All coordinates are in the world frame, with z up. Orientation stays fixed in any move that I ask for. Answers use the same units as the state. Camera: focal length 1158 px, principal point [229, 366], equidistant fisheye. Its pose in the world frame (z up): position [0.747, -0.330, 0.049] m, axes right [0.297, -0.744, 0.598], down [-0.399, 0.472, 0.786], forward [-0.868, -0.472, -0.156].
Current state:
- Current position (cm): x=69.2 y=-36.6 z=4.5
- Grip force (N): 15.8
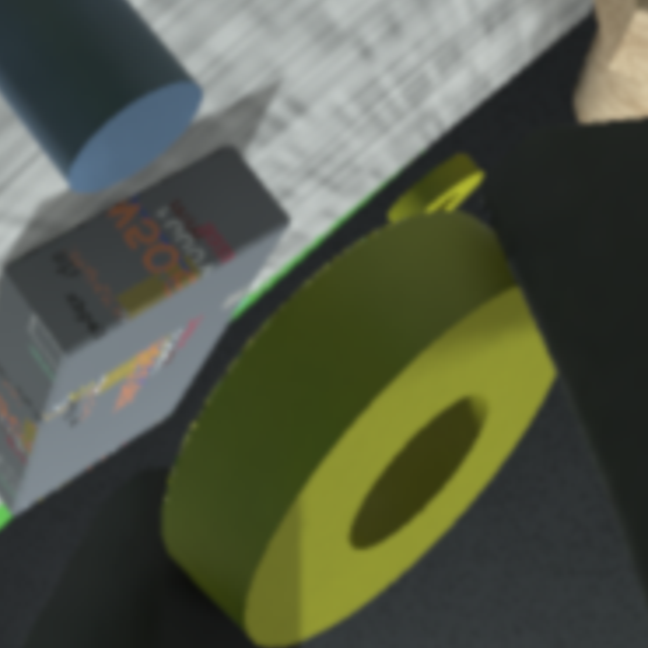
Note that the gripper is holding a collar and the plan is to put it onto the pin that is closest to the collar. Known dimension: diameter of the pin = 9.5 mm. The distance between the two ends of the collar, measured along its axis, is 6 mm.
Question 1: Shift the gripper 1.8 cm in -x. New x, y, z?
x=67.4 y=-36.6 z=4.5

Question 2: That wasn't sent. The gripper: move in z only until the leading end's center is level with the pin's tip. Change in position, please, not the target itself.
x=0.0 y=0.0 z=-1.9
